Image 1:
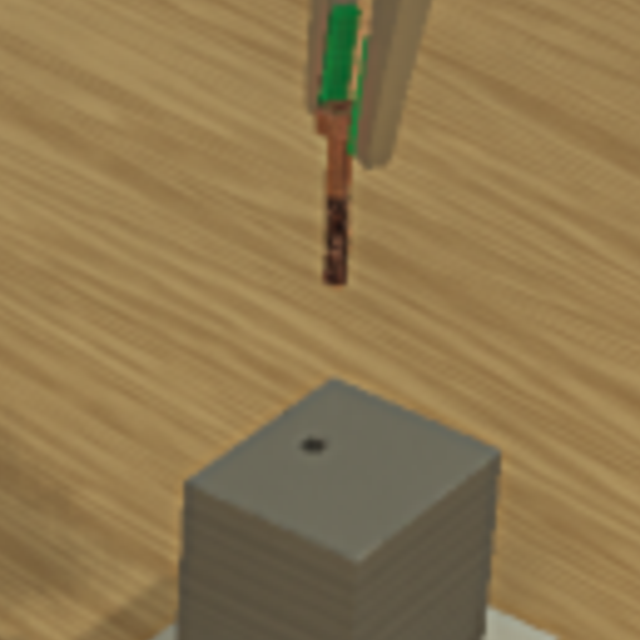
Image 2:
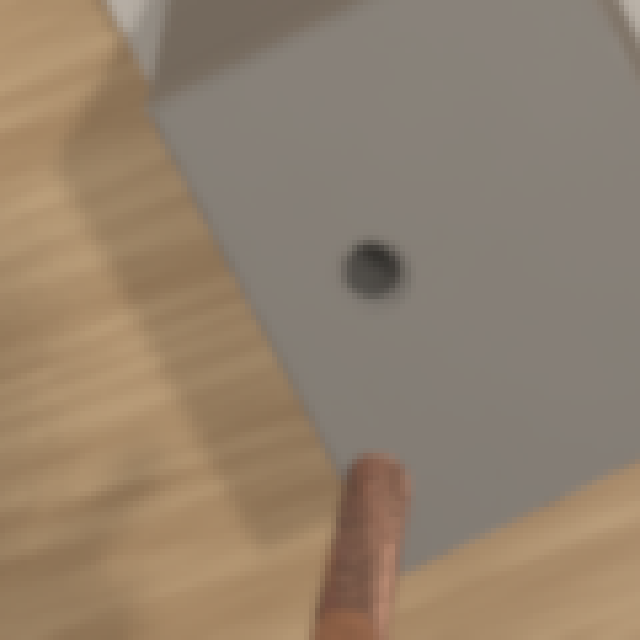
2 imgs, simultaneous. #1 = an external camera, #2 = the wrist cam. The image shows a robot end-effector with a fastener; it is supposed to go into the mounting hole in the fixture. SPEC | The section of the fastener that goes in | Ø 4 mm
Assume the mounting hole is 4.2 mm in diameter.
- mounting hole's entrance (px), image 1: [312, 442]
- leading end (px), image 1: [335, 282]
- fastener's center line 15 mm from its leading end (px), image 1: [338, 191]
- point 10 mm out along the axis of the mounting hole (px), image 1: [316, 388]
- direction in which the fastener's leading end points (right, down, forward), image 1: [-0.03, 0.94, 0.33]
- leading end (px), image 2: [378, 483]
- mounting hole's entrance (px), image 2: [371, 276]
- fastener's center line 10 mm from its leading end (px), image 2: [358, 589]
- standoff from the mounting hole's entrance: 2.86 cm
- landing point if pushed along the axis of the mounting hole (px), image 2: [367, 244]
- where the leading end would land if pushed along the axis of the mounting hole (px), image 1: [324, 438]
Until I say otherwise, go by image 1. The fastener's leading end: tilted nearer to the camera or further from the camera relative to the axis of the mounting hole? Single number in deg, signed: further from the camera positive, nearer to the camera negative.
-7.9
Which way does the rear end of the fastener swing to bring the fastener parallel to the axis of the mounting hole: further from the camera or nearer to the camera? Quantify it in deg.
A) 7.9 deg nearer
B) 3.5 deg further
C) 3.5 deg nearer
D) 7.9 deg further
A
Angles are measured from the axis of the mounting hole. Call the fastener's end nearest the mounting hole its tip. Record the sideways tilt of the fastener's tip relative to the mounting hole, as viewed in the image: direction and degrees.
Right, 2.0°
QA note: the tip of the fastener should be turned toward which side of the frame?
Left
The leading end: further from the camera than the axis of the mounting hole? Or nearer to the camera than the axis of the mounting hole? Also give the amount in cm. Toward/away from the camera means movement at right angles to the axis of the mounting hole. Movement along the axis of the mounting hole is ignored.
0.14 cm further
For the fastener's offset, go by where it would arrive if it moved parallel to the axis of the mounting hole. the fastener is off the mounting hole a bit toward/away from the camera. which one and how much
away, 1.4 mm
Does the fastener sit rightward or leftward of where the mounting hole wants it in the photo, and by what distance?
Rightward, 1.9 mm
